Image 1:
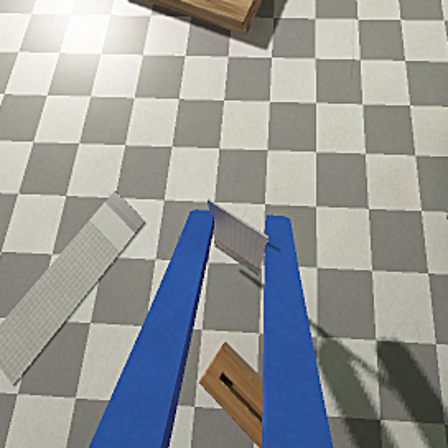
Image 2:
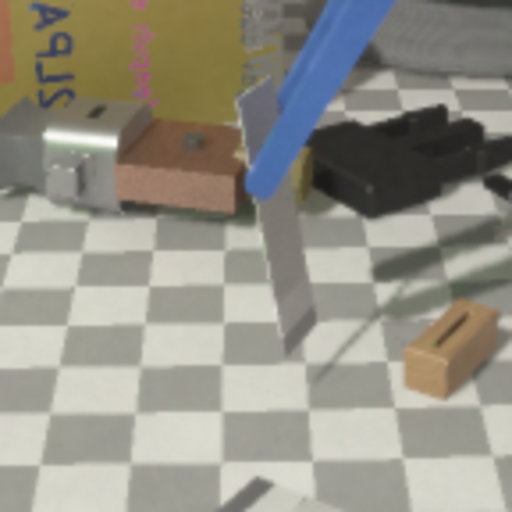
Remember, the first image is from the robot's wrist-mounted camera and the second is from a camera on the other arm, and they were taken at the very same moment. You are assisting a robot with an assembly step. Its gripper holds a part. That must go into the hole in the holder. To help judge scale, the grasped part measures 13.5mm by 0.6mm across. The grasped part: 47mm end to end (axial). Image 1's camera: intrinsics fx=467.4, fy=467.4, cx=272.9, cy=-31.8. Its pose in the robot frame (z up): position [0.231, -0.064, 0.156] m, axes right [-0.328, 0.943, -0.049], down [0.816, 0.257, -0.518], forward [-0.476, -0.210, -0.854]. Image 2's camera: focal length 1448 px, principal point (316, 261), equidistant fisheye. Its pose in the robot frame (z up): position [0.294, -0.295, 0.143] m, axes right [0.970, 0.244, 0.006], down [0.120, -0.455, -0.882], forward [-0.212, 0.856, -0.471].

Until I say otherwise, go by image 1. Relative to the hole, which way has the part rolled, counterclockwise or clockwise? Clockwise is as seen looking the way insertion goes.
Counterclockwise
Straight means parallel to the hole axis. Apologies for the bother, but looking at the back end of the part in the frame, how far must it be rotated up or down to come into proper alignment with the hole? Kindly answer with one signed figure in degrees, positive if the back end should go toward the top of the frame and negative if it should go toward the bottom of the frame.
-9°
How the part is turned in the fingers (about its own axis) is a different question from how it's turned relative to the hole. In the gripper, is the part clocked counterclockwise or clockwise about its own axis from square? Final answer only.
Clockwise
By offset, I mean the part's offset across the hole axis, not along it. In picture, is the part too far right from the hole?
No
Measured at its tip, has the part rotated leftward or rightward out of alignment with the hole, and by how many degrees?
Leftward, 6°
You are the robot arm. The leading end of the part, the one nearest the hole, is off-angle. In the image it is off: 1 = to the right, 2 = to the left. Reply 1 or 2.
2
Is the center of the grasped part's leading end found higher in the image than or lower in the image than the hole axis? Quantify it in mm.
28.2 mm higher
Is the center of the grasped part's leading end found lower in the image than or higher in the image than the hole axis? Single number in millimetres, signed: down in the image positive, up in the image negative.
-28.2
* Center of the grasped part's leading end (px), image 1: (236, 259)
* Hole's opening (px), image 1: (243, 400)
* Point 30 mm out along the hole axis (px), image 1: (226, 444)
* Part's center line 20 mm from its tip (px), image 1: (237, 245)
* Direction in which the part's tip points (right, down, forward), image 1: [-0.06, 0.64, 0.76]
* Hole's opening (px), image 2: (453, 327)
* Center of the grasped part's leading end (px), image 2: (300, 340)
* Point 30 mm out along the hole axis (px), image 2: (462, 177)
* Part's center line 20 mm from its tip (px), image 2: (282, 237)
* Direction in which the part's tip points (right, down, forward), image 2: [0.16, 0.91, 0.38]
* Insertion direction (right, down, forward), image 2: [-0.01, 0.88, 0.47]
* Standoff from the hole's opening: 0.4 mm
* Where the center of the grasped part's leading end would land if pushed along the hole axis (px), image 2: (300, 342)
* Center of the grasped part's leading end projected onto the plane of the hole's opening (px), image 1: (236, 259)
